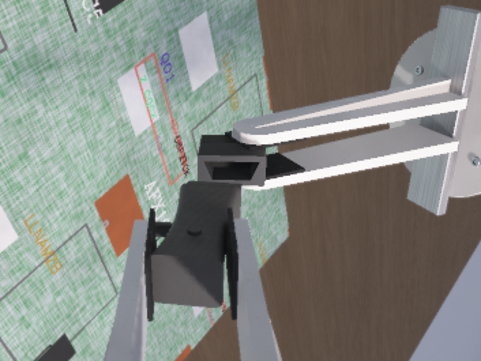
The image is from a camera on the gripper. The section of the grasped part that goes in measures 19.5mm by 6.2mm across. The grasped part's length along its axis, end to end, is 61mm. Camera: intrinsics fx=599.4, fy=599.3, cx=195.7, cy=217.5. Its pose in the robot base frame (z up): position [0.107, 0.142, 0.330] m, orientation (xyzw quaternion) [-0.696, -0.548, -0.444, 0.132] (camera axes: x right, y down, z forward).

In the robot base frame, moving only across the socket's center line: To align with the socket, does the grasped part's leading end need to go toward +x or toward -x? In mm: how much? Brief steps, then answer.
Move to the right ≈ 5.6 mm, along [0.05, 0.59, 0.81]
Move away from the viewer ≈ 2.8 mm, along [1.00, -0.03, -0.04]
x: 5.6 × 0.05 + 2.8 × 1.0 = 3.1 mm
=> 3.1 mm +x
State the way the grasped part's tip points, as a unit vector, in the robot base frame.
[0.01, 0.86, -0.51]
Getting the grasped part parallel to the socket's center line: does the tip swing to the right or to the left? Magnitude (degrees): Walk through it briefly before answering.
Tip at (215,189)
50 mm back along its center line: (192,261)
If it were straight, that would be at (207,263)
The difference has a component of 15.9 px to the left
At about 3.45 px/mm, that's 15.9 / 3.45 = 4.6 mm
Its rear end leans asin(4.6 / 50) = 5° that way, so its tip points to the right
=> 5° left
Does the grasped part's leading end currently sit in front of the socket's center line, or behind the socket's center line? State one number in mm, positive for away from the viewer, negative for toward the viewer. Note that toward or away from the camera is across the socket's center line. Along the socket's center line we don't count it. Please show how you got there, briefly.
Tip at (215,189), socket at (231,170)
Gap along the axis ≈ 23.9 mm
Pushed straight in, it lands at (218,163)
Its miss has a component of 6.5 px toward the viewer
Scale that way ≈ 2.31 px/mm
Offset = 6.5 / 2.31 = 2.8 mm
=> -2.8
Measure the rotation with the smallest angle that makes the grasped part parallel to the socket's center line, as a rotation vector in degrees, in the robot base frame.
[-5, 0, 0]
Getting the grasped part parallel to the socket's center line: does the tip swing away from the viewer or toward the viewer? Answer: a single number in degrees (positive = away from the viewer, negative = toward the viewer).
0
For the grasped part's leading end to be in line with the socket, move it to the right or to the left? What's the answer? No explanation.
Right
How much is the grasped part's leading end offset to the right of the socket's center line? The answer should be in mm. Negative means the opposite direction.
-5.6
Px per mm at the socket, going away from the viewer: 2.3
